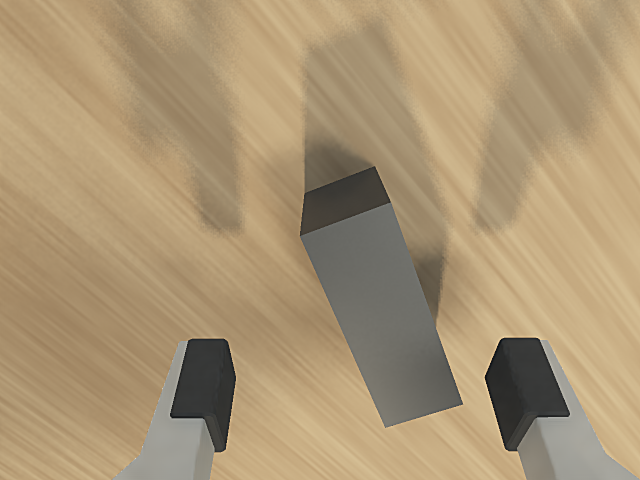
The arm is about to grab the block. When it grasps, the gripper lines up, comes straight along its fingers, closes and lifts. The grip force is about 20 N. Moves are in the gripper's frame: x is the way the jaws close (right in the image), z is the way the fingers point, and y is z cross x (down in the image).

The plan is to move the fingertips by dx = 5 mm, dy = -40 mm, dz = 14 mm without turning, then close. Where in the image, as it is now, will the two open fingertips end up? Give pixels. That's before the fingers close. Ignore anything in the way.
(241, 200) and (541, 199)

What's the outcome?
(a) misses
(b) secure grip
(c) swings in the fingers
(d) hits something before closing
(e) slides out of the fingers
b

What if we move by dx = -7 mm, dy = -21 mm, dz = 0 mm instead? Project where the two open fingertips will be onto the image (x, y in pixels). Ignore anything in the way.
(186, 304) and (480, 303)

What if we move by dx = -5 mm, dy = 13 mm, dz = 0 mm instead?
(221, 387) and (461, 386)

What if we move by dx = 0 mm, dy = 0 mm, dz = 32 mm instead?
(246, 268) and (462, 267)

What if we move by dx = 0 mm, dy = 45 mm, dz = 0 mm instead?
(251, 441) and (457, 440)

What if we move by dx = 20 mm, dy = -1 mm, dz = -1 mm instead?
(312, 359) and (574, 358)

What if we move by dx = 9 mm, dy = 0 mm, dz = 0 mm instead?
(270, 359) and (528, 358)

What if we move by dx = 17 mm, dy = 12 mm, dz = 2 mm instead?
(300, 379) and (540, 378)
